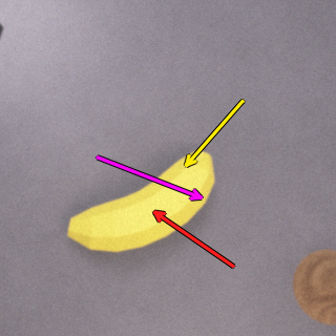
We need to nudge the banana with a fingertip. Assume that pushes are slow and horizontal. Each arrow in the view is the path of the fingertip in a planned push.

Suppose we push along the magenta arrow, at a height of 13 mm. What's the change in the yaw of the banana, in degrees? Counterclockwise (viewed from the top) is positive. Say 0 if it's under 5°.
-37
